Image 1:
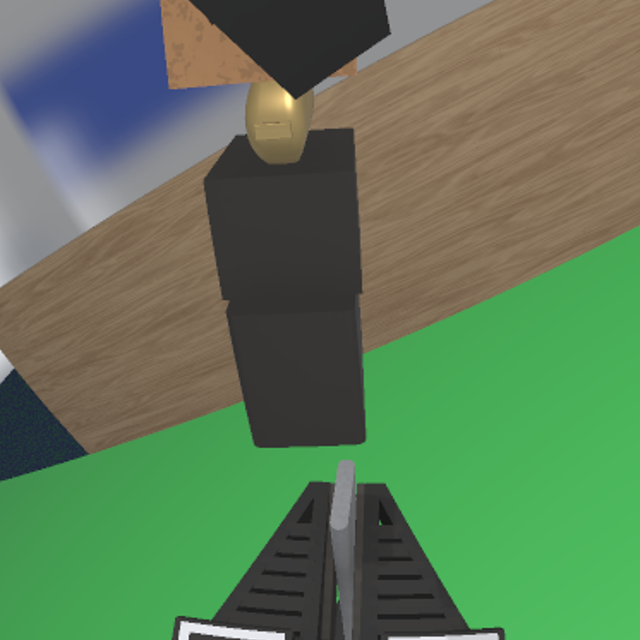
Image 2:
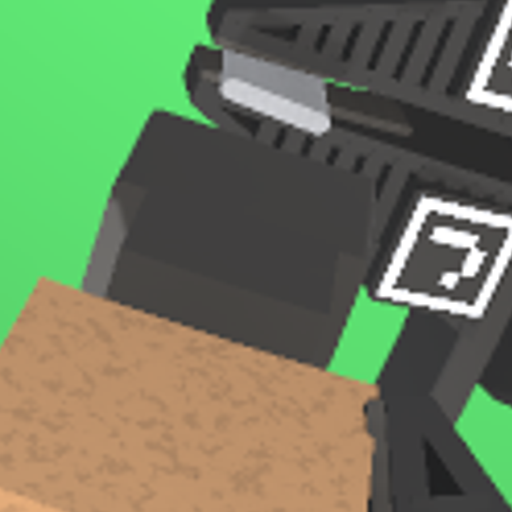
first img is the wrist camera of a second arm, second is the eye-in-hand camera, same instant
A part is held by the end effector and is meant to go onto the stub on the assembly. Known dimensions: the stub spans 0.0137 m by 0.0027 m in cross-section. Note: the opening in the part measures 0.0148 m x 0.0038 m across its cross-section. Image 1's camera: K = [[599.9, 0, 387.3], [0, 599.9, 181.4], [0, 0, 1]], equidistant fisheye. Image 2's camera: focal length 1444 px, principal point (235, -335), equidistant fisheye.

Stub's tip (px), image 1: (342, 493)

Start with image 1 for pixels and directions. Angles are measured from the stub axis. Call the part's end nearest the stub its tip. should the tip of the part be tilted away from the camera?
yes

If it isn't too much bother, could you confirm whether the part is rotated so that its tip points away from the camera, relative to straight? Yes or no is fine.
No
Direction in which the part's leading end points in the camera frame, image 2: [0.13, -0.07, 0.99]

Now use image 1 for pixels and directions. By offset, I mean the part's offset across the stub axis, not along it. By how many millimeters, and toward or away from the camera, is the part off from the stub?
2.9 mm away from the camera.

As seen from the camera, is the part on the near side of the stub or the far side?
far

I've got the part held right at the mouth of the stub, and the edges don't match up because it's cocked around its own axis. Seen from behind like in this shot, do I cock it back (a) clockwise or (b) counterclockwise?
a

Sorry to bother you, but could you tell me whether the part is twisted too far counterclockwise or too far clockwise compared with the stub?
Counterclockwise
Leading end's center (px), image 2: (246, 197)
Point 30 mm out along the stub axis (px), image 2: (282, 214)
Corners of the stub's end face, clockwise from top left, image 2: (227, 75), (332, 117), (323, 136), (218, 95)
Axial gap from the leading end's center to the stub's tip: 0.0216 m
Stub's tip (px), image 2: (275, 106)
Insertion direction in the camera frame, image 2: [0.00, -0.06, 1.00]
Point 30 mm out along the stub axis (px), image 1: (332, 352)
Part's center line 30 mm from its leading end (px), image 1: (288, 169)
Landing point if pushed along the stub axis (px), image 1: (323, 479)

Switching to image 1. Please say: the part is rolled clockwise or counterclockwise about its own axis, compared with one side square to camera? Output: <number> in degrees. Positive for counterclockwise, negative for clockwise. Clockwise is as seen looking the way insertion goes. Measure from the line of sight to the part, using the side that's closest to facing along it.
-7
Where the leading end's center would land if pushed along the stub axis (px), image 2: (246, 122)
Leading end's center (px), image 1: (313, 385)

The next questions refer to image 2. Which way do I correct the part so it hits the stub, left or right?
right

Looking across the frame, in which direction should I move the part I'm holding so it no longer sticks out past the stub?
To the right.
